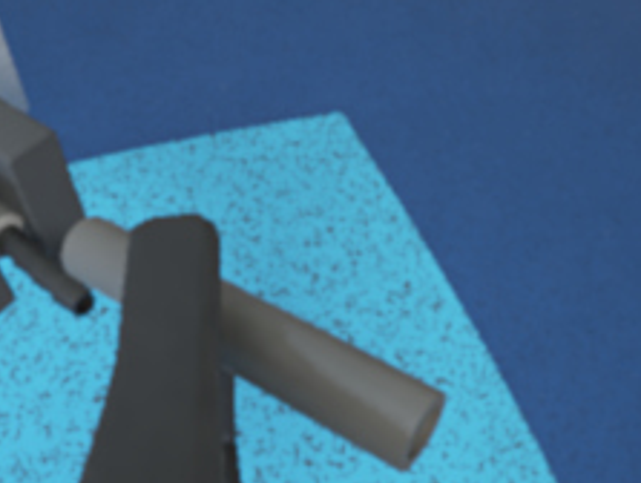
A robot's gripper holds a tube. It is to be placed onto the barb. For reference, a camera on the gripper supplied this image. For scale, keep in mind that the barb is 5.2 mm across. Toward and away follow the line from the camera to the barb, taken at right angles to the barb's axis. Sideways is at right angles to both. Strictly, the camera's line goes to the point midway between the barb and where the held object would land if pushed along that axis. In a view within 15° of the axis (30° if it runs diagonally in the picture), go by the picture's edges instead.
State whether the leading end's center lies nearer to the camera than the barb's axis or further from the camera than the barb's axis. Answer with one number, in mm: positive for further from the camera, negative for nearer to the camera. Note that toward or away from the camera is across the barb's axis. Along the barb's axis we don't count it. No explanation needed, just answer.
-7.8
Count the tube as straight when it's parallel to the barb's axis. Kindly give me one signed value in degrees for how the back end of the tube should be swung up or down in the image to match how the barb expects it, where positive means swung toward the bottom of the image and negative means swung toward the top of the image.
+6°
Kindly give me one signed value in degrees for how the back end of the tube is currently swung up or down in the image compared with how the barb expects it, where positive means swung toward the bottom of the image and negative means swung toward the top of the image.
-6°
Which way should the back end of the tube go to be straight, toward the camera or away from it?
Away from the camera, by 3°.
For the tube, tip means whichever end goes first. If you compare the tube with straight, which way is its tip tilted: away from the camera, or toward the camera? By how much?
Away from the camera, 3 degrees
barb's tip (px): (84, 305)
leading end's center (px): (87, 246)
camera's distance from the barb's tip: 9.2 cm
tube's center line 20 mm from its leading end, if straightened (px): (193, 327)
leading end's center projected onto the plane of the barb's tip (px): (84, 244)
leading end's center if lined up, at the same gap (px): (87, 307)
